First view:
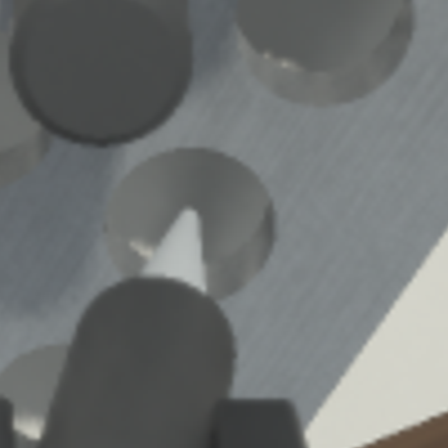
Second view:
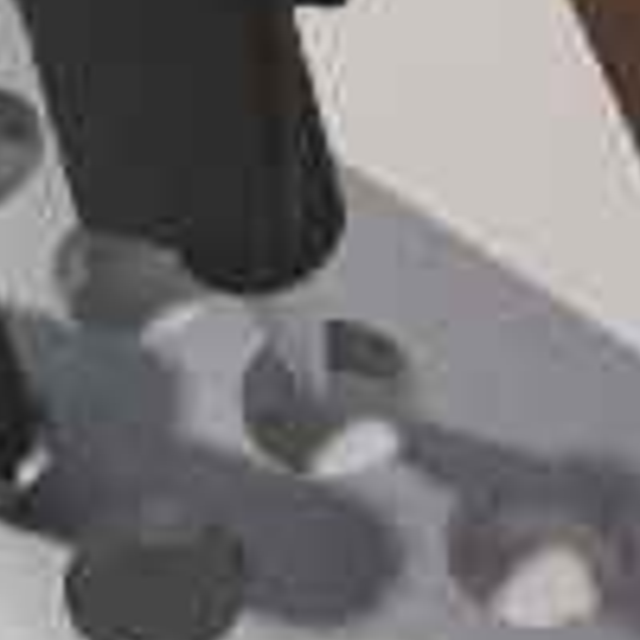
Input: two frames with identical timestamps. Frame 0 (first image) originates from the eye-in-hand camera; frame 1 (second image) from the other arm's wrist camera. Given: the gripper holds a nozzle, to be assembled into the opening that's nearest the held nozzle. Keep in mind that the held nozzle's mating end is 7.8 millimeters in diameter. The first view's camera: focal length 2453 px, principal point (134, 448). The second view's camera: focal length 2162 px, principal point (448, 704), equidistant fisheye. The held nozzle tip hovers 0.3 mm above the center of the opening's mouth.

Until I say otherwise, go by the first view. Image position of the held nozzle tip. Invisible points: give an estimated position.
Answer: (188, 218)
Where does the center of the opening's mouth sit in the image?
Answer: (190, 228)
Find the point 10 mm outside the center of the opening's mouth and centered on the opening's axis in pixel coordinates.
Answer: (194, 280)
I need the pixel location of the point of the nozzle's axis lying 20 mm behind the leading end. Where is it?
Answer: (165, 310)
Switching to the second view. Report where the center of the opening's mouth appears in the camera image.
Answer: (329, 396)
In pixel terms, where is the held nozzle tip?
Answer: (316, 394)
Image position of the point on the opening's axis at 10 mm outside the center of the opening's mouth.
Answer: (322, 326)
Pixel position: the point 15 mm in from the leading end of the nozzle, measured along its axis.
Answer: (287, 307)
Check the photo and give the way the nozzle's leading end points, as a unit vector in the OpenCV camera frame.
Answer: [0.08, 0.28, 0.96]
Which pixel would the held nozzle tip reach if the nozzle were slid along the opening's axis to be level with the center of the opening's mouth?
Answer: (317, 396)
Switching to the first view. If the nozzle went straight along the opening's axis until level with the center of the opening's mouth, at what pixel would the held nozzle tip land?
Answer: (188, 217)
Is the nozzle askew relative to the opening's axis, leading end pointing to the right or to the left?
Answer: right
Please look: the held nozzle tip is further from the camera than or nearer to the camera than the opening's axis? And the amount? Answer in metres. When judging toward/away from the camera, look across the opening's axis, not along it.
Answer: 0.0010 m nearer
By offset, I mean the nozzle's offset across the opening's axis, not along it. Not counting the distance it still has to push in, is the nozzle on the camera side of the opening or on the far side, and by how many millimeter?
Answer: On the camera side, 1.0 mm.
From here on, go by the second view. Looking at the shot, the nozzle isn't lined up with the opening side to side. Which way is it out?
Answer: Left
